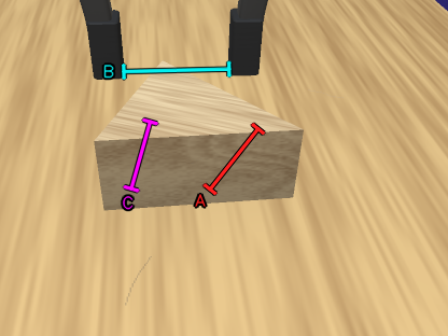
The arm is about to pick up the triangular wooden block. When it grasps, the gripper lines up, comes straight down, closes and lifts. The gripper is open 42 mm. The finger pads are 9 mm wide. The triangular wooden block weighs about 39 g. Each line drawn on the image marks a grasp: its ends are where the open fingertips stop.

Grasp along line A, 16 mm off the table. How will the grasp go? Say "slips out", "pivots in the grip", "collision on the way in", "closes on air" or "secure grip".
secure grip
